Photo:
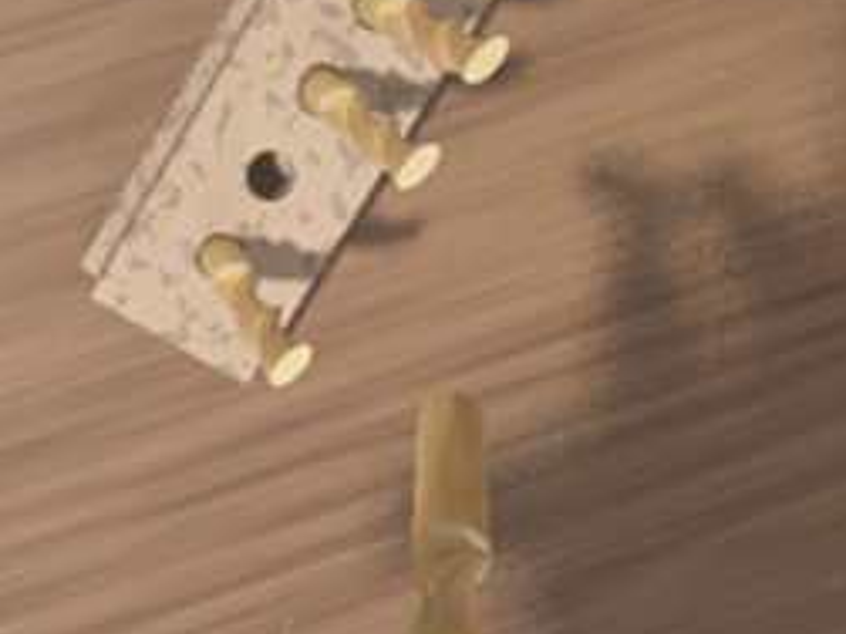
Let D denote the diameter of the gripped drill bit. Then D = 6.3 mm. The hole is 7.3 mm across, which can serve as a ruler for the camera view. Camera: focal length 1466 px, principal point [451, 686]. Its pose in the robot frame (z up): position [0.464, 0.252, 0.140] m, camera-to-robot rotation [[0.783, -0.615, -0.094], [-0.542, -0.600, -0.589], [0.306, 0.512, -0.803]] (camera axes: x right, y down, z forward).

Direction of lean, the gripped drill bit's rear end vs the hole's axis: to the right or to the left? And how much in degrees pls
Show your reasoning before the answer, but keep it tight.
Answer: Leading end at [451, 420]
30 mm back along its center line: [451, 575]
If it were straight, that would be at [566, 558]
The difference has a component of 110.5 px to the left
At about 12.06 px/mm, that's 110.5 / 12.06 = 9.2 mm
Its rear end leans asin(9.2 / 30) = 18° that way, so its leading end points to the right
Final answer: left, 18 deg
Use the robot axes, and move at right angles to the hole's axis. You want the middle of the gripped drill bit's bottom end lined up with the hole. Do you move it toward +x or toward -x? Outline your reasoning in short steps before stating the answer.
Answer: Move to the right ≈ 1.1 mm, along [0.82, -0.57, 0.00]
Move toward the bottom of the picture ≈ -2.9 mm, along [-0.57, -0.82, 0.00]
x: 1.1 × 0.82 + -2.9 × -0.57 = 2.6 mm
Final answer: +x
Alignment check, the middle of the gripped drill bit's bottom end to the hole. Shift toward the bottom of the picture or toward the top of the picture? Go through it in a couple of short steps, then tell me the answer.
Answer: Leading end at [451, 420], hole at [270, 175]
Gap along the axis ≈ 87.5 mm
Pushed straight in, it lands at [265, 197]
Its miss has a component of 20.7 px toward the bottom of the picture
Scale that way ≈ 7.19 px/mm
Offset = 20.7 / 7.19 = 2.9 mm
Final answer: up
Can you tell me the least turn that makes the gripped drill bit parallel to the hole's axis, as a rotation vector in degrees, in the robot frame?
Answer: [9, 15, 0]
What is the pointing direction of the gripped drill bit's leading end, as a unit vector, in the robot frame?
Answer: [0.27, -0.15, -0.95]
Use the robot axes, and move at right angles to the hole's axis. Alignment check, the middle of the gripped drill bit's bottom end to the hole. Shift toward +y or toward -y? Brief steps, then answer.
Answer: Move to the right ≈ 1.1 mm, along [0.82, -0.57, 0.00]
Move toward the bottom of the picture ≈ -2.9 mm, along [-0.57, -0.82, 0.00]
y: 1.1 × -0.57 + -2.9 × -0.82 = 1.8 mm
Final answer: +y
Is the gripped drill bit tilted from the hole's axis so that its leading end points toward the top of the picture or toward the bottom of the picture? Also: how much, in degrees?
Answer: up, 1 deg
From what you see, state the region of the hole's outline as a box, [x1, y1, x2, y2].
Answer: [245, 149, 295, 202]
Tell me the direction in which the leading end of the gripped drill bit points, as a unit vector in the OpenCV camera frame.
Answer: [0.00, -0.56, 0.83]
